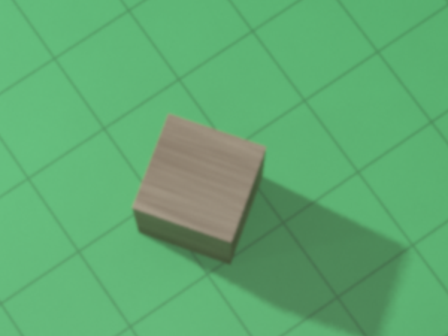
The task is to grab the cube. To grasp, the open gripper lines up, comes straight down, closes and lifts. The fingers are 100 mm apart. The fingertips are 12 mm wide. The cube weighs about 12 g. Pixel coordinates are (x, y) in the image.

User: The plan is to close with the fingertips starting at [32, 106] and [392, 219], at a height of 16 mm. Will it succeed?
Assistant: Yes.
